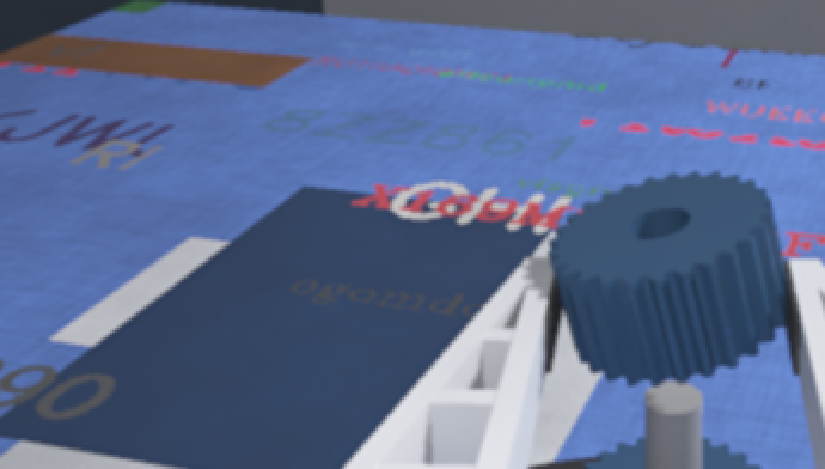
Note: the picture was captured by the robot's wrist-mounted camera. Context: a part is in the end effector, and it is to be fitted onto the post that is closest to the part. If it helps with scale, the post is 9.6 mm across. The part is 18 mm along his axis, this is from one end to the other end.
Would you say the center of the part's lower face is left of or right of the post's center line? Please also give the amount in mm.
right, 1 mm
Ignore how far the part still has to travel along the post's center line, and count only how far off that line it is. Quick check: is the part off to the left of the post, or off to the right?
It's off to the right.
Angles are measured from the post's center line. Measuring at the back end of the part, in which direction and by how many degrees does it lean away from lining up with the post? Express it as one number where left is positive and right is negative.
+13°
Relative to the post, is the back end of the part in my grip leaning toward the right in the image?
No
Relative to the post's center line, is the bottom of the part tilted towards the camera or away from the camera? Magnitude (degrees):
away, 1°
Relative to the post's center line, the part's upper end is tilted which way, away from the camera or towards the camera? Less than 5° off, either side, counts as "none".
none
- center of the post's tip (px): (673, 397)
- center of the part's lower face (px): (682, 320)
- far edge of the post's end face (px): (673, 381)
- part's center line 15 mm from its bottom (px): (662, 238)
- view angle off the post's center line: 57°
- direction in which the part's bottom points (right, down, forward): [0.21, 0.91, 0.36]
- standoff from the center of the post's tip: 14 mm
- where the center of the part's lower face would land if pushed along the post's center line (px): (681, 397)
